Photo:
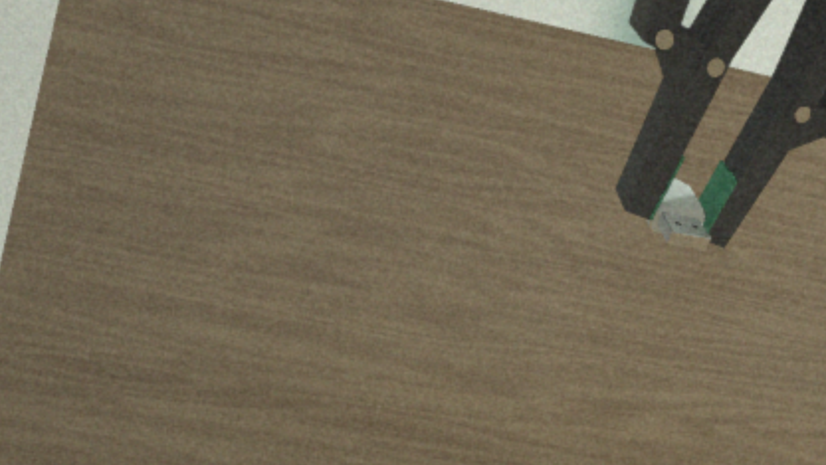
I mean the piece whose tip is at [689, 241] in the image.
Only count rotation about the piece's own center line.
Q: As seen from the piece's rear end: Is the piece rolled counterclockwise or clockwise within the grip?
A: clockwise
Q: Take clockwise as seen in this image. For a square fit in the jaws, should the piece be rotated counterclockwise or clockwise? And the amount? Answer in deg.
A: clockwise, 10°
